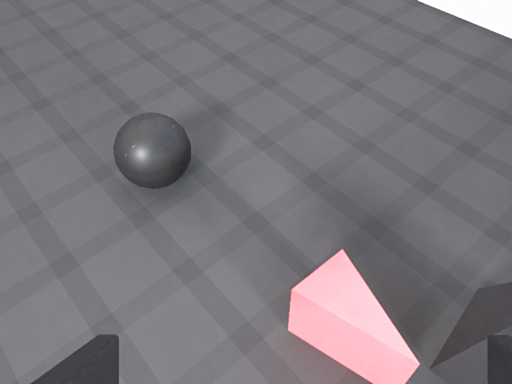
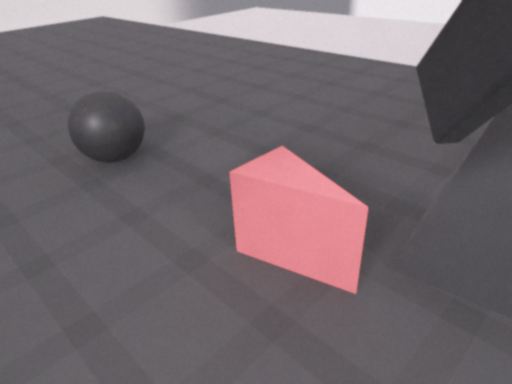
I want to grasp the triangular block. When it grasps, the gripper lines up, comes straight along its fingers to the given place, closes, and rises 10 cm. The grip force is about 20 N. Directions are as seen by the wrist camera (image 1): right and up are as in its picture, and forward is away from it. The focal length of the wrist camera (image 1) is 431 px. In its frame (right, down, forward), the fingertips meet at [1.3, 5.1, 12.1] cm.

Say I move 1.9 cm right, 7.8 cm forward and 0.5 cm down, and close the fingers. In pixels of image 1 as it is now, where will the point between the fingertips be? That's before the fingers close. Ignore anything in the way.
[324, 313]

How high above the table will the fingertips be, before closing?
2.3 cm

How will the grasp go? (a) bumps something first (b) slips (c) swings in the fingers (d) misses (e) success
e

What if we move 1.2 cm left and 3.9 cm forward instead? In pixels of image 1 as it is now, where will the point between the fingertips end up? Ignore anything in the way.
[258, 329]

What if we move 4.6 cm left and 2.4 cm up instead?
[138, 288]

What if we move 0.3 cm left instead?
[291, 374]
